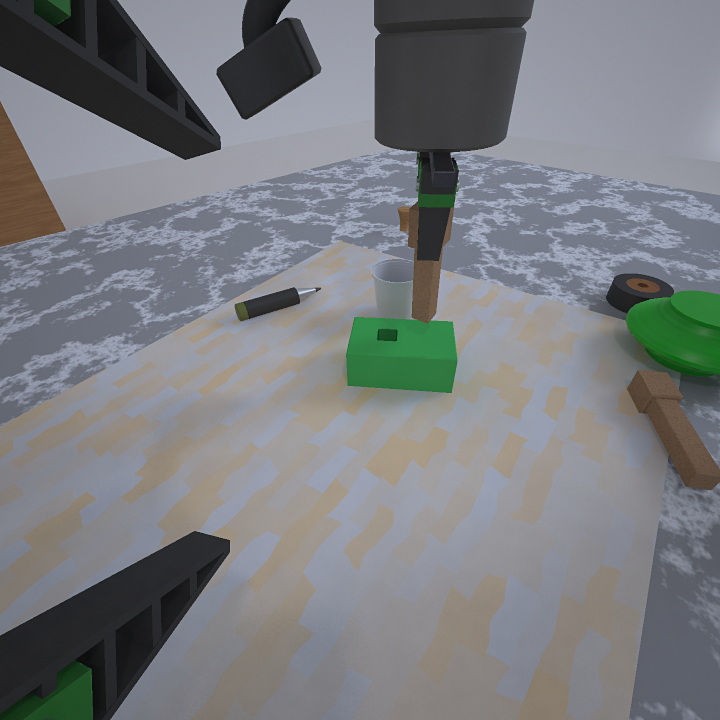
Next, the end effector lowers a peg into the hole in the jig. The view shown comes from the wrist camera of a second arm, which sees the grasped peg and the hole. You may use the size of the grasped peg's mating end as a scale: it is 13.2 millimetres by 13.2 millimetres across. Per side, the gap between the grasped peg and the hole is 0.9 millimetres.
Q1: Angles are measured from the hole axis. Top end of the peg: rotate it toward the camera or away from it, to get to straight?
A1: Away
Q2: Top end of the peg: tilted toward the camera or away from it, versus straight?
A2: Toward
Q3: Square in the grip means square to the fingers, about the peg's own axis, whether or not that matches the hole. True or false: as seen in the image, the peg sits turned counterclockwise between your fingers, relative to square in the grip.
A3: False
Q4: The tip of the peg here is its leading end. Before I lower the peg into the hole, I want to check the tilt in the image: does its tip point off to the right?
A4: Yes
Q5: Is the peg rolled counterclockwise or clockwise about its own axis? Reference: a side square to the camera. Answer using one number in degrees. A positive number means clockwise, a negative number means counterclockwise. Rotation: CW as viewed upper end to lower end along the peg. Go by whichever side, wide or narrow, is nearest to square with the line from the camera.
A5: +25
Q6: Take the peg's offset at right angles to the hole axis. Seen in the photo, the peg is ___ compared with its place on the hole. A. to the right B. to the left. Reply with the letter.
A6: A
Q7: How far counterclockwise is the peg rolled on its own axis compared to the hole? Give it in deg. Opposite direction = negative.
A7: -28
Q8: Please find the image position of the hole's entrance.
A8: (387, 334)
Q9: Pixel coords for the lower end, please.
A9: (423, 315)
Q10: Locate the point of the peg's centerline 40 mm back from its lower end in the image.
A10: (427, 268)
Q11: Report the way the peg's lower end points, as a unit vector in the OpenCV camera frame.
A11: [0.09, 0.67, 0.73]
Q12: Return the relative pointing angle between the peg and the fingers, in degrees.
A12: 9 degrees
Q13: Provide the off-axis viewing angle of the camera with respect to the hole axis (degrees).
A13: 54 degrees
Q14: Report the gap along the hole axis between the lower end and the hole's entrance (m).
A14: 0.0179 m
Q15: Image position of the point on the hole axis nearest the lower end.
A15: (387, 314)
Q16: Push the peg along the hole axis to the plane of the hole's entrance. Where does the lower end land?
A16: (421, 335)
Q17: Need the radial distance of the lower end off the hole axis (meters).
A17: 0.0255 m
